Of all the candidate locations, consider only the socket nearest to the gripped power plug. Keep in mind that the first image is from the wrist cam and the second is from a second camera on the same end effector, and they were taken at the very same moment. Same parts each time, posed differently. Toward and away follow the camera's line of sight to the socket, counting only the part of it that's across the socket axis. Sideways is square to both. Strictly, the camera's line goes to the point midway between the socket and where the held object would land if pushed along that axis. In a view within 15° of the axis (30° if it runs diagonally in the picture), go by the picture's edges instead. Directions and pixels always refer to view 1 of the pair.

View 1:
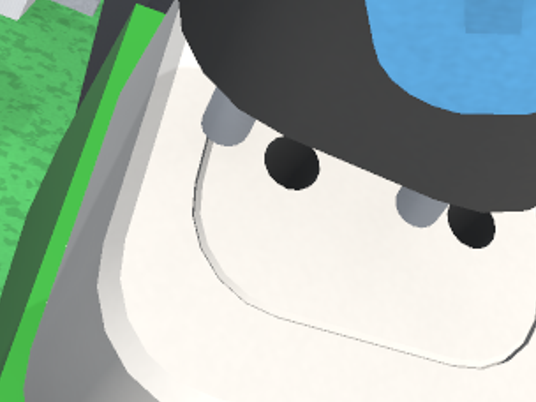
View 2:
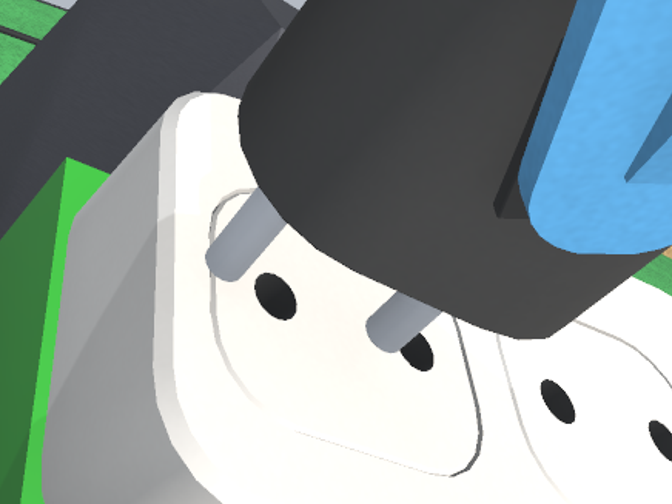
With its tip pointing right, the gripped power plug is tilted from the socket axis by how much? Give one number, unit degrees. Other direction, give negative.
6
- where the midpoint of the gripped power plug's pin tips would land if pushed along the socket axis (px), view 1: x=315, y=175

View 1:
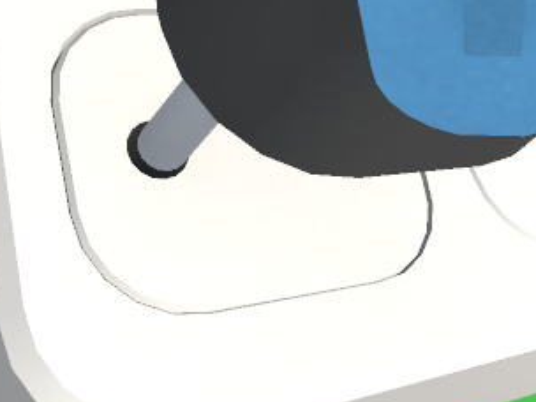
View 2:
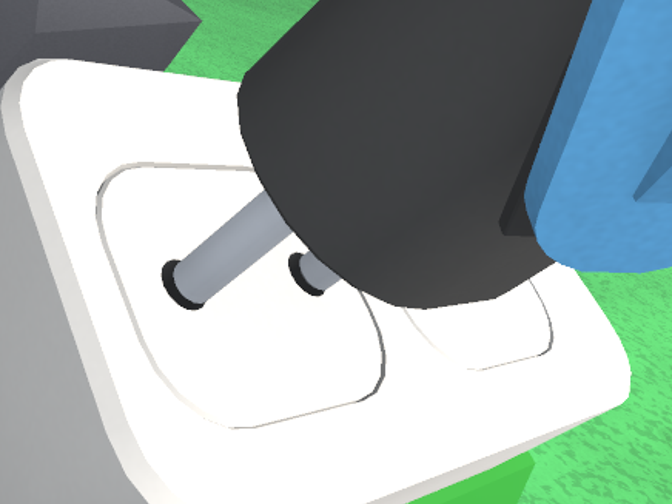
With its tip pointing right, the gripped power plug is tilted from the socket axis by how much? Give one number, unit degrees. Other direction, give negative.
0
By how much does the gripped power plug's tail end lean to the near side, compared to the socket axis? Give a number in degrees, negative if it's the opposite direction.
0
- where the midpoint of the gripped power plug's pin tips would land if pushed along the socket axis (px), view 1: x=256, y=147

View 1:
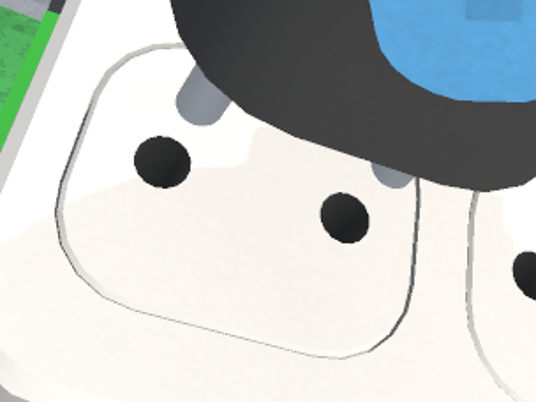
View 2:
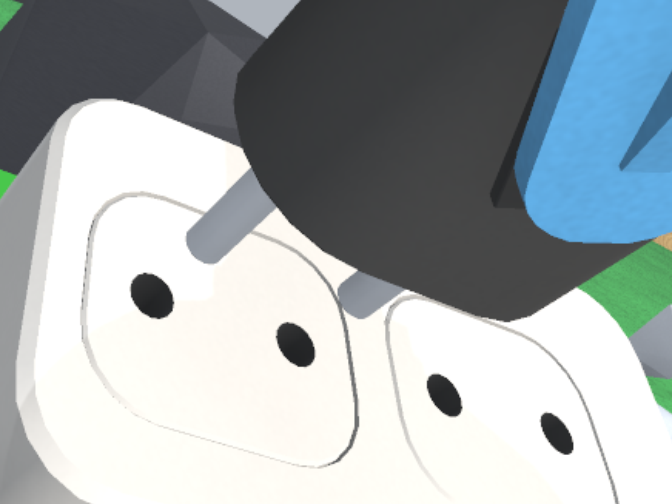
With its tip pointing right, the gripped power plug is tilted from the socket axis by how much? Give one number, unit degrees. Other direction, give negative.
0
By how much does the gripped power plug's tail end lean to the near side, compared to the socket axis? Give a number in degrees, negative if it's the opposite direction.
0
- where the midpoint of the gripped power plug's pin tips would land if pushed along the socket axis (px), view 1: x=256, y=190
